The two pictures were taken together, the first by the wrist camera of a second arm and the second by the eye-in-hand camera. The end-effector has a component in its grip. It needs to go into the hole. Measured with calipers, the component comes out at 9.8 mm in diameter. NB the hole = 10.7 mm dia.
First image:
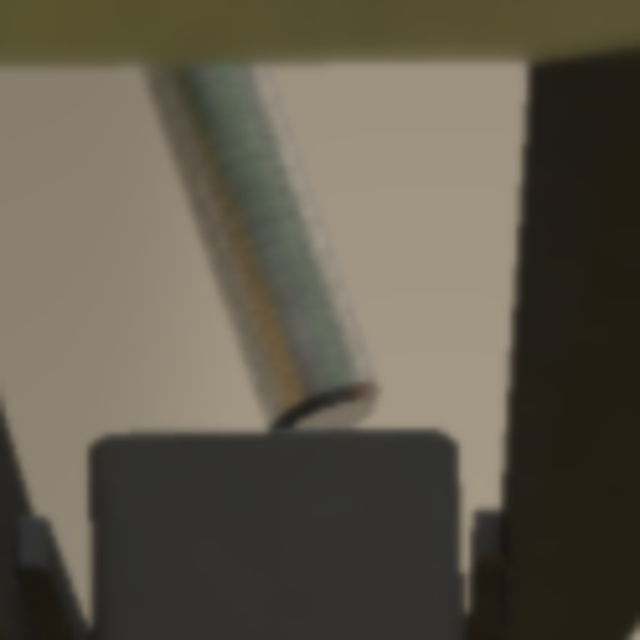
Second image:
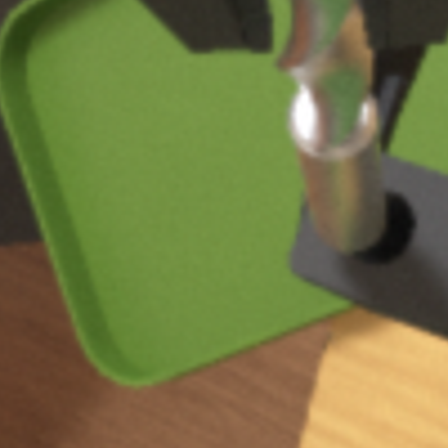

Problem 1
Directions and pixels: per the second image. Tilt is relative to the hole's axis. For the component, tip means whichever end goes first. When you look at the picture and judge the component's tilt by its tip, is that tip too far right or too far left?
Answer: The tip is too far left.

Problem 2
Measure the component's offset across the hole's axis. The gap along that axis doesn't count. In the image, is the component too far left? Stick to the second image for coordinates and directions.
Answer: Yes

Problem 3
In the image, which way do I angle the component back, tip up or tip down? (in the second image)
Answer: Tip up
